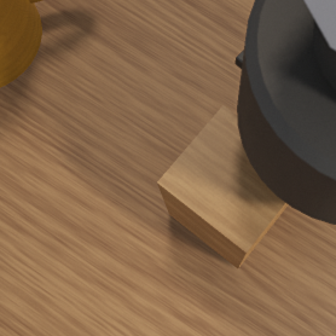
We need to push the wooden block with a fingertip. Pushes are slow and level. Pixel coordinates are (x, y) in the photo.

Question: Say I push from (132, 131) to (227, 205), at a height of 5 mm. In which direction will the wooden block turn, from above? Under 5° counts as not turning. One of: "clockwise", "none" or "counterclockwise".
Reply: none
